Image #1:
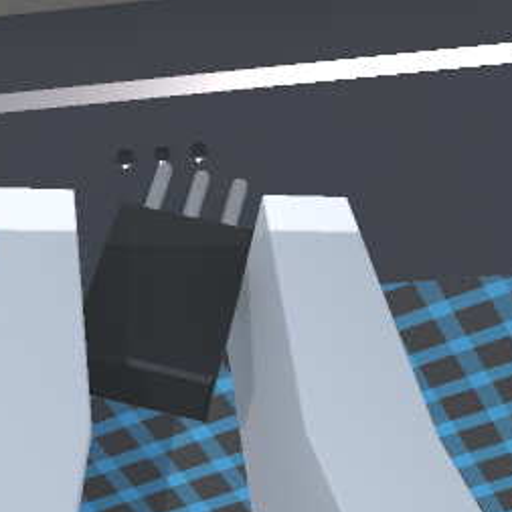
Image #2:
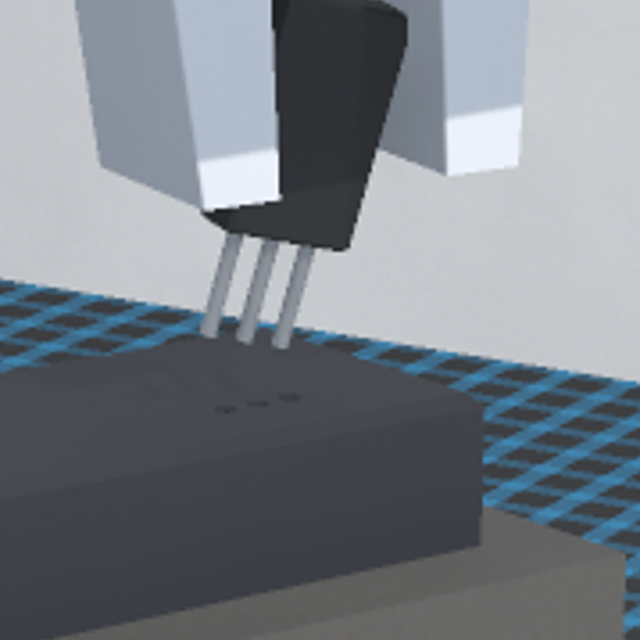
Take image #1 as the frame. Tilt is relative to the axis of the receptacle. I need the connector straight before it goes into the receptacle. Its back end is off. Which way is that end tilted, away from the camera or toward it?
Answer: Toward the camera.
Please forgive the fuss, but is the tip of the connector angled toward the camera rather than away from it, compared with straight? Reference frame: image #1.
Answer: No
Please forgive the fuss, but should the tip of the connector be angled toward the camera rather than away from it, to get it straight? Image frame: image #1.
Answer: Yes
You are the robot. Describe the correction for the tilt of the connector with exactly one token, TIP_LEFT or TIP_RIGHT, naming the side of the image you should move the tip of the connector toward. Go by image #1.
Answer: TIP_LEFT
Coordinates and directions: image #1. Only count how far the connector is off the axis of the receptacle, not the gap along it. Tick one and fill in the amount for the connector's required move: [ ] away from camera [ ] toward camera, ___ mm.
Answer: Away from camera, 1.8 mm
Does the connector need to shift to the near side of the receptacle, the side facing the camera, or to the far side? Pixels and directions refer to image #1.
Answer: far
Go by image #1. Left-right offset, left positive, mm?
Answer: -2.6 mm
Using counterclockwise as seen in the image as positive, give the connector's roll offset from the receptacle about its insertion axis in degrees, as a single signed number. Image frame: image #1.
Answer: -12
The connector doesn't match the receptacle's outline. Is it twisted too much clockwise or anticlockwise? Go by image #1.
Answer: clockwise
